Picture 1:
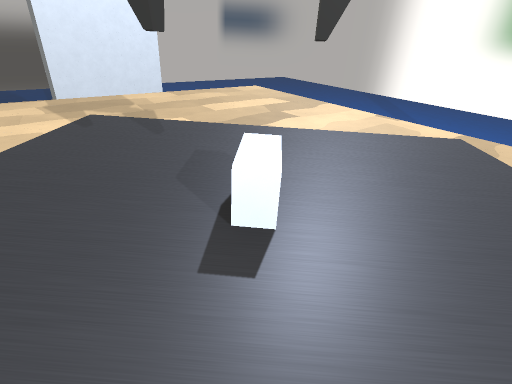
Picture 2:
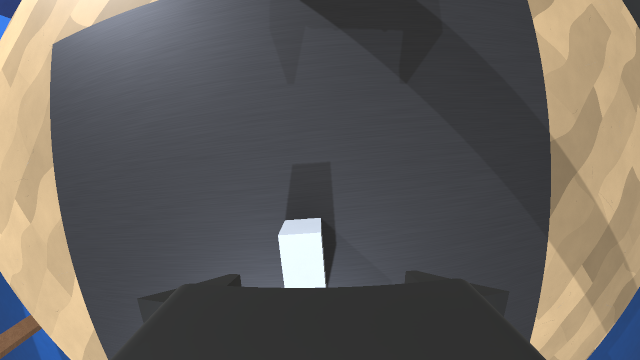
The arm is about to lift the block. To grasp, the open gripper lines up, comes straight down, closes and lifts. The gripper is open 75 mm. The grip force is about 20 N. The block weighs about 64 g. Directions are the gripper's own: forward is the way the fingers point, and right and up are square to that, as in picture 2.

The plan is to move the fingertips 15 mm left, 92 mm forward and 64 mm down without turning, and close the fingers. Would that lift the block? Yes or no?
Yes
